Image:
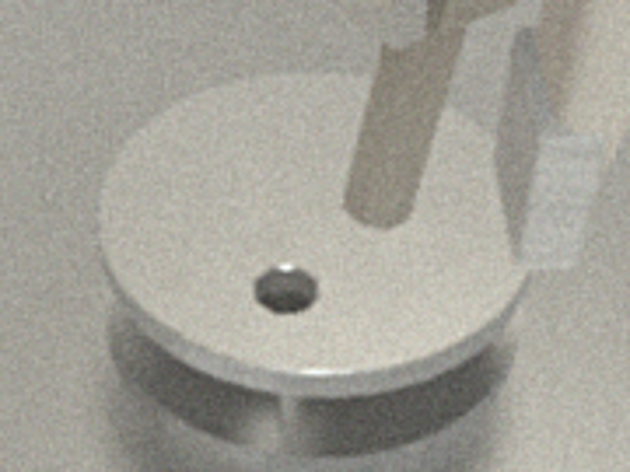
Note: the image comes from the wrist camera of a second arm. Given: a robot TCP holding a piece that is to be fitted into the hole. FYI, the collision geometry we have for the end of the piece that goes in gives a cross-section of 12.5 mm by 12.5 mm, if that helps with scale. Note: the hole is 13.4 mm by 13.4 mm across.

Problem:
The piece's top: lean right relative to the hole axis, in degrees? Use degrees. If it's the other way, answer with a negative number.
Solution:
8

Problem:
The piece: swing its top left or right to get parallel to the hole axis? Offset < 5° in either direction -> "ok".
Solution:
left

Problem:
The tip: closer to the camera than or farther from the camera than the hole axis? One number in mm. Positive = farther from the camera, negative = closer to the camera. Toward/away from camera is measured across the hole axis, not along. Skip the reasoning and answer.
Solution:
-13.1

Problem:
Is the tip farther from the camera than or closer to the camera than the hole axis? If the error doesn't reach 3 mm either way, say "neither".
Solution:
closer
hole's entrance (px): (286, 289)
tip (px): (375, 207)
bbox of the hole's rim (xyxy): [254, 266, 318, 312]
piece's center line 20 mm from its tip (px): (398, 124)
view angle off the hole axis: 44°
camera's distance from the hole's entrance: 30.0 cm
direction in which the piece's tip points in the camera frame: [-0.14, 0.75, 0.64]
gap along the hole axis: 37.6 mm
